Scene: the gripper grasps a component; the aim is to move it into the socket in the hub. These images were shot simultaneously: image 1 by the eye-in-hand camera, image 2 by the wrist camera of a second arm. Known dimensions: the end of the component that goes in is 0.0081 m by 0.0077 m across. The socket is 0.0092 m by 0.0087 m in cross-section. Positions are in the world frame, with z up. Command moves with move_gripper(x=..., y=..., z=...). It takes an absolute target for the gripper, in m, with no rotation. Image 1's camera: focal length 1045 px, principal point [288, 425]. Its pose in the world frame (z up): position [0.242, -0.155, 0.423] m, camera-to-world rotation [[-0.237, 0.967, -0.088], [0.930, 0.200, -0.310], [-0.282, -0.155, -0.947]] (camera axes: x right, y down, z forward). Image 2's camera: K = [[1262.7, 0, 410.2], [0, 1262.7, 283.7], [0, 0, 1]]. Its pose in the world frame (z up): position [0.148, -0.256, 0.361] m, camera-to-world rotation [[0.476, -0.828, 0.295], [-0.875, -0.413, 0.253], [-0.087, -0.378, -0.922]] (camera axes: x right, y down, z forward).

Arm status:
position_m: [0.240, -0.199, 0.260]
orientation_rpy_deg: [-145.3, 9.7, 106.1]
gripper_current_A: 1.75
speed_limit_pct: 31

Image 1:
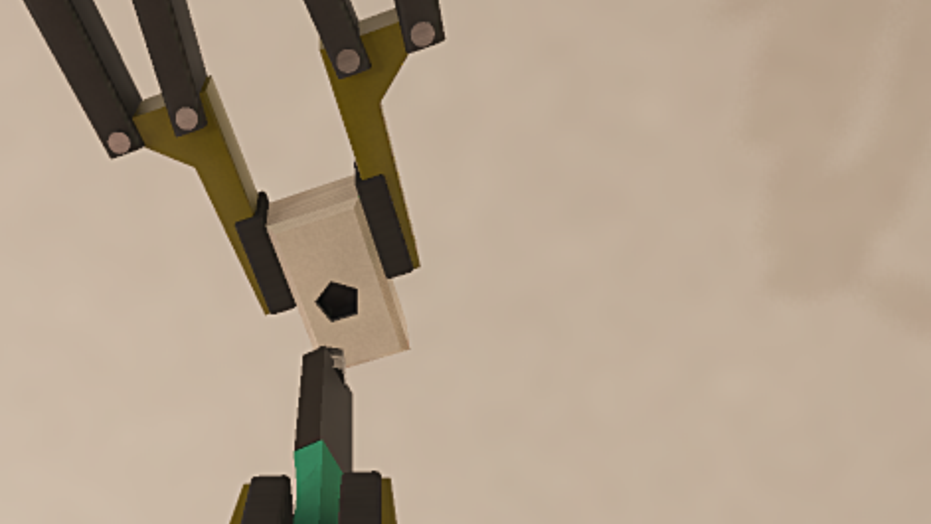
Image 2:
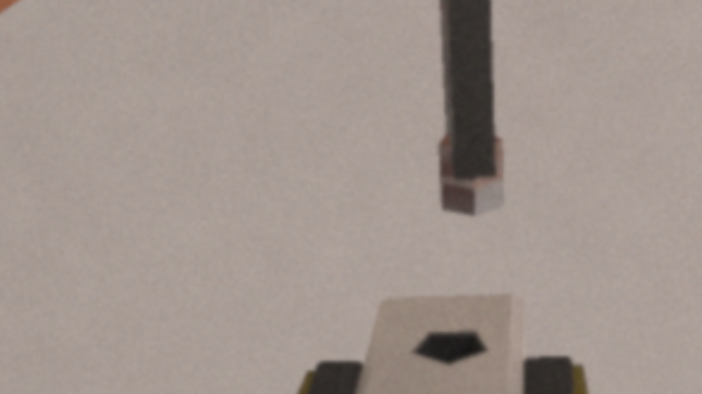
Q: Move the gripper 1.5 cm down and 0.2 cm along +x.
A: move_gripper(x=0.242, y=-0.199, z=0.245)
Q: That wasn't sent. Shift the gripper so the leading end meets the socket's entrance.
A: move_gripper(x=0.225, y=-0.203, z=0.250)
